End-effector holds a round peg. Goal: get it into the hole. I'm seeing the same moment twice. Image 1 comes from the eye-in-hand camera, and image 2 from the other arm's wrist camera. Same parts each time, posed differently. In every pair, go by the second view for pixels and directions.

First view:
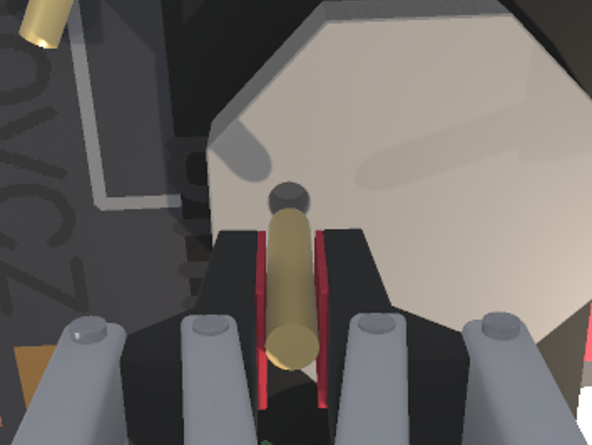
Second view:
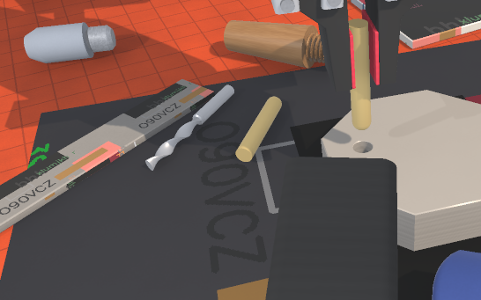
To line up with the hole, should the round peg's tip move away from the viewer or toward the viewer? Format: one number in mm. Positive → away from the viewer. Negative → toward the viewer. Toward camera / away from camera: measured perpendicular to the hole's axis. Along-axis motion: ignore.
0.1

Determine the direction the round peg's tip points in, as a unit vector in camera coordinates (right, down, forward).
[0.02, 0.78, 0.62]

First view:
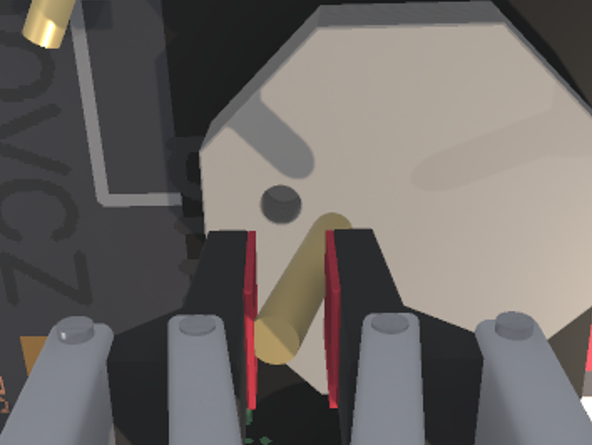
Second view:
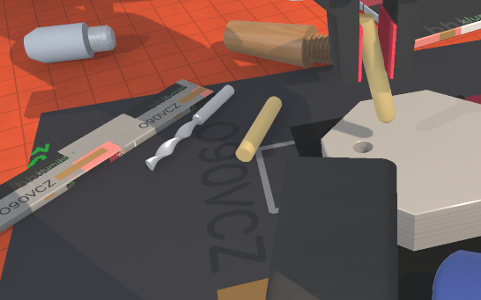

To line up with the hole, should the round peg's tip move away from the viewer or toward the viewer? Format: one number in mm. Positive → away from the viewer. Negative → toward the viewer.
-2.8

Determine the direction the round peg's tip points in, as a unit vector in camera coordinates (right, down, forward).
[0.21, 0.77, 0.60]

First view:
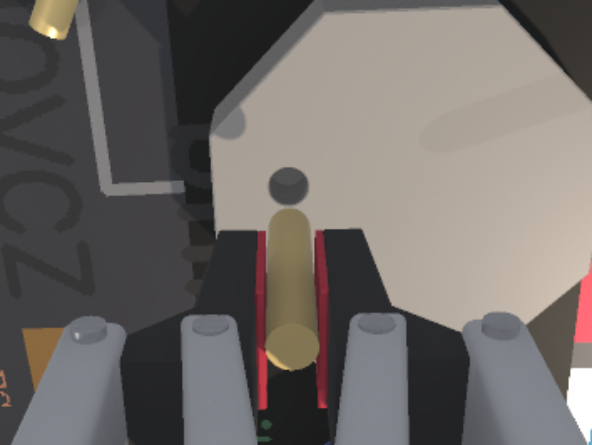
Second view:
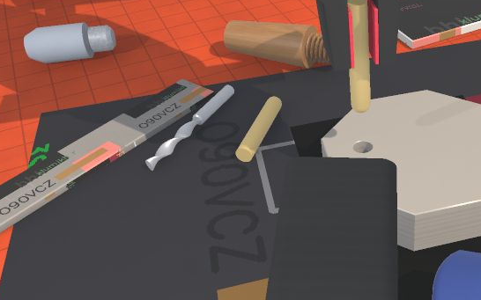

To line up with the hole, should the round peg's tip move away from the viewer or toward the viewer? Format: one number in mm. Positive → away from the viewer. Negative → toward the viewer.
0.0

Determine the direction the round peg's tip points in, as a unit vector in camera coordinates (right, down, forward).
[0.02, 0.79, 0.62]
